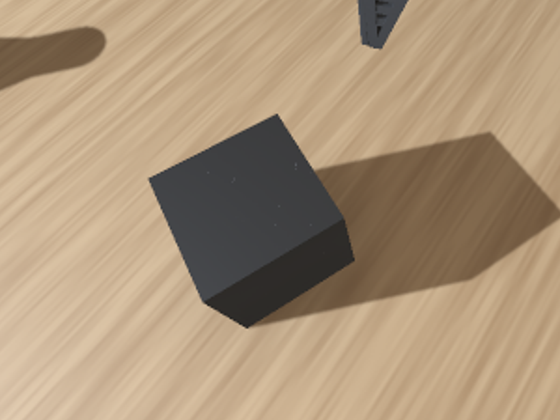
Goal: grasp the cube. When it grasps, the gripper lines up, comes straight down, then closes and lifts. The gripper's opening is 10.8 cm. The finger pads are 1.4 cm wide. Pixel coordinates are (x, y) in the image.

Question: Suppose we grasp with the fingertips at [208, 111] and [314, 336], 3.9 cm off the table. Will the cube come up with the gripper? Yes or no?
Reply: Yes
